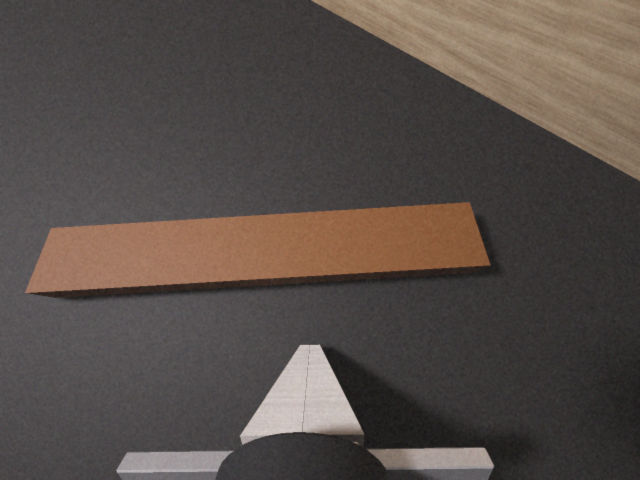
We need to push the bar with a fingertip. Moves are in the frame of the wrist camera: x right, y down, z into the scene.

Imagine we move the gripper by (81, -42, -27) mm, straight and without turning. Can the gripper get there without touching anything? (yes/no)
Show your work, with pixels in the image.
Path of the gripper's tip: (310, 349) to (491, 281)
Height above the table: 4 mm to 43 mm
Nothing is in the way.
Answer: yes
